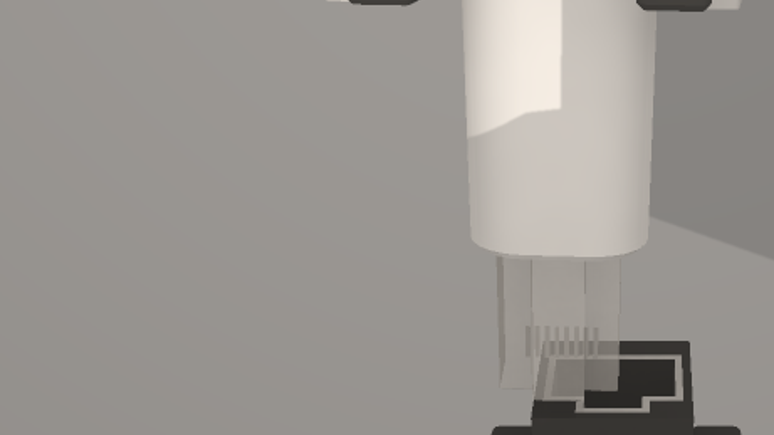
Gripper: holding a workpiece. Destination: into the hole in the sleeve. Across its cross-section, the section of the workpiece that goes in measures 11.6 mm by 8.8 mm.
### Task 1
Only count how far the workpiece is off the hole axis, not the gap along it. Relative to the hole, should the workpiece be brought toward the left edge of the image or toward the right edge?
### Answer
It should be brought toward the right edge.
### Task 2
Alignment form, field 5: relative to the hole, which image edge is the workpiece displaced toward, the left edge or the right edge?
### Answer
Left edge
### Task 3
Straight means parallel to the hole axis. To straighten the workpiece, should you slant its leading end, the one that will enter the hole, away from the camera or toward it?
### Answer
away
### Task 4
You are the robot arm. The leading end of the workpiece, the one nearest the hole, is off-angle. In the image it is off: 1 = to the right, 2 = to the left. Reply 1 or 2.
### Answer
2
